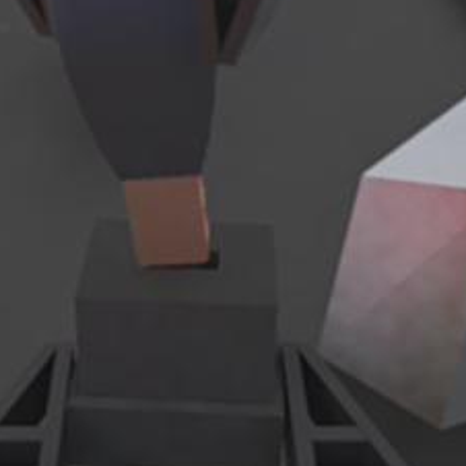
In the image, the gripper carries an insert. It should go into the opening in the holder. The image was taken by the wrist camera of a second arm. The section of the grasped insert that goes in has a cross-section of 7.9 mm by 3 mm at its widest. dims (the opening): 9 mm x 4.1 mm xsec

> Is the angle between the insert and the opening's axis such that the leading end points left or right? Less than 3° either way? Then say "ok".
Right
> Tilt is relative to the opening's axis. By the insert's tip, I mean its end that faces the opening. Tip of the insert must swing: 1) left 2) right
1
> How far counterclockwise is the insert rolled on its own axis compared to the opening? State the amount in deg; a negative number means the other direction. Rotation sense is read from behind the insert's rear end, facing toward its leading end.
1
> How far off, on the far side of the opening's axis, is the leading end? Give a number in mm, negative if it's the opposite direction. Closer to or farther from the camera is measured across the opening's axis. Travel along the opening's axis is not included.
-2.2
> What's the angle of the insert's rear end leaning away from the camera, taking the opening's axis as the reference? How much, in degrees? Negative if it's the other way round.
-10
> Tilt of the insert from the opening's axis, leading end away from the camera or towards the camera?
Away
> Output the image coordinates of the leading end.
(174, 255)
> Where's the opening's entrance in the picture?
(180, 258)
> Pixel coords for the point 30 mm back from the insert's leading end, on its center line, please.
(136, 14)
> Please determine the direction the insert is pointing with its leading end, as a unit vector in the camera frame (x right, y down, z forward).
[0.11, 0.78, 0.61]
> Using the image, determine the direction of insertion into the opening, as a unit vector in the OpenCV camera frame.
[-0.01, 0.88, 0.47]
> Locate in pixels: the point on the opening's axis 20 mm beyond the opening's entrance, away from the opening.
(182, 97)
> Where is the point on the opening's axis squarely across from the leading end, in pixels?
(180, 245)
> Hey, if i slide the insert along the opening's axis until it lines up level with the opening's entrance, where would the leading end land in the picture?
(174, 269)
